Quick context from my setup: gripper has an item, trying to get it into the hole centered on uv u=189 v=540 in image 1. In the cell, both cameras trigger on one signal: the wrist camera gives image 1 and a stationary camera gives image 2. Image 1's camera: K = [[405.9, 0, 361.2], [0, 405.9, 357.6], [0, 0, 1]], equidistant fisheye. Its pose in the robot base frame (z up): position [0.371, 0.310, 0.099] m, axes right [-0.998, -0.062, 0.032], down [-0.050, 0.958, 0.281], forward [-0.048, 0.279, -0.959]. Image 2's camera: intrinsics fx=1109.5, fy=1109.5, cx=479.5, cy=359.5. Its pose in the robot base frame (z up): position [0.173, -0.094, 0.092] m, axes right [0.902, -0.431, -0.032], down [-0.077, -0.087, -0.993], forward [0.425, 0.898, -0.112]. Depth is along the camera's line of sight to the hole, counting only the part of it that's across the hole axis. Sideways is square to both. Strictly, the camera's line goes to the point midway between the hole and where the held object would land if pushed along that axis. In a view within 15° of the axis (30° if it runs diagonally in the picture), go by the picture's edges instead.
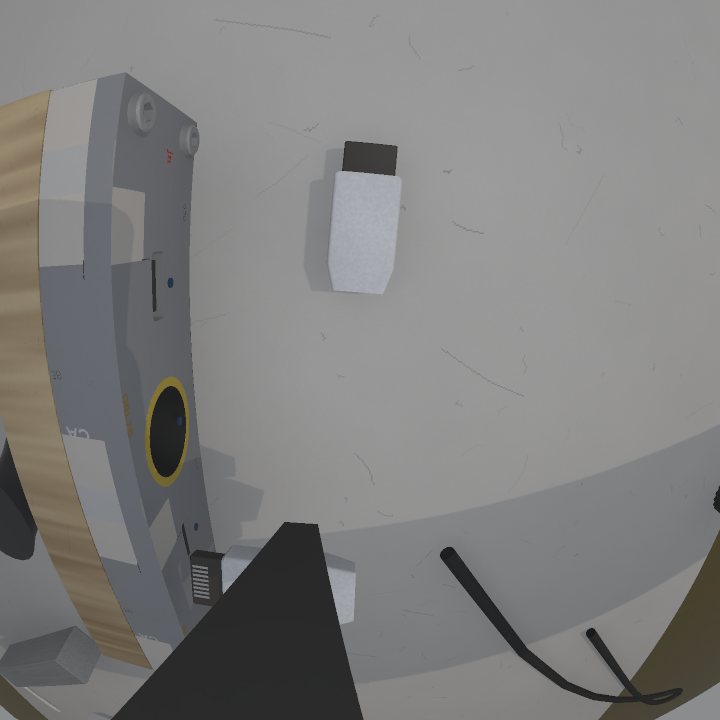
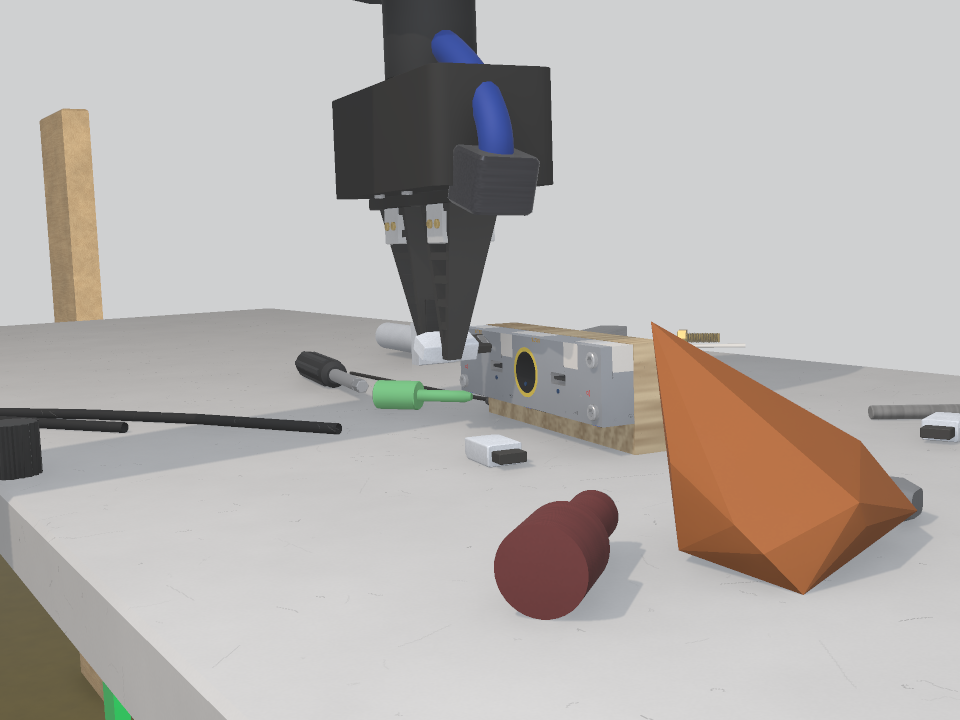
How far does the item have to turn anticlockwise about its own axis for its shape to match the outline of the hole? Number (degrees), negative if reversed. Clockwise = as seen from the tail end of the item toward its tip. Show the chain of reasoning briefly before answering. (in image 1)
Across its tip, its midline runs from (192, 551) to (195, 600)
Matched to the hole, that would run from (189, 557) to (199, 594)
So it's rolled about 23° clockwise
=> 23
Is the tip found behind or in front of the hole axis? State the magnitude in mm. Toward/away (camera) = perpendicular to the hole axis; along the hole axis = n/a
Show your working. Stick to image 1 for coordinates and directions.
Image 1: tip at (194, 576), hole at (189, 540)
Image 2: tip at (486, 343), hole at (496, 366)
Let g be the gap along the axis, d the offset away from image 1's camera, and s the offset downward in image 1
s ≈ 8.4 mm
In image 1 it looks 1.8 mm out along the axis: 0.94 g + 0.34 d - 0.01 s = 1.8
In image 2 it looks -11.4 mm across the axis (down is positive): 0.59 d - 0.81 s = -11.4
Solving: g = 4.8 mm, d = -7.8 mm
=> In front, 7.8 mm
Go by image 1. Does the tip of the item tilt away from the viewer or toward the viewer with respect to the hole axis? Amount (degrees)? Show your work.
If it were straight, the item would be seen about 71° from end-on
It's seen about 71° from end-on
Its tail end leans 71 - 71 = 0°
=> 0 degrees
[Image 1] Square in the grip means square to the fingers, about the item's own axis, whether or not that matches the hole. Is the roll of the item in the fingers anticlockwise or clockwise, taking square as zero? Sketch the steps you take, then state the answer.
Across its tip, its midline runs from (192, 551) to (195, 600)
Square in the fingers, that would run from (189, 557) to (199, 594)
So it's rolled about 23° clockwise
=> Clockwise
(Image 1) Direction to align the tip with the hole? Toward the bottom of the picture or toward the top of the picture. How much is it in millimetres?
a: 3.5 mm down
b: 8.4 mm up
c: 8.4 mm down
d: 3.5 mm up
b
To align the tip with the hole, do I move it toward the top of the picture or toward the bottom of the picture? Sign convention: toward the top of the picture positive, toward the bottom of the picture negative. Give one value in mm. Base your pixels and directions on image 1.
8.4
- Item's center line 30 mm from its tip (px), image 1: (331, 590)
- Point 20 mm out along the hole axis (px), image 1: (269, 550)
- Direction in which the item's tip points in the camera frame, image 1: [-1.00, -0.05, -0.05]
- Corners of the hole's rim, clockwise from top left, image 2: (490, 359), (502, 362), (502, 372), (490, 370)
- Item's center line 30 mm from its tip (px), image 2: (428, 347)
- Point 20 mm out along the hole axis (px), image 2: (458, 369)
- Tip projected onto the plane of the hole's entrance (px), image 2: (495, 342)
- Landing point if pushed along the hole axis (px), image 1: (174, 573)
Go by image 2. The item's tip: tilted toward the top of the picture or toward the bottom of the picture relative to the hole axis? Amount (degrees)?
0 degrees
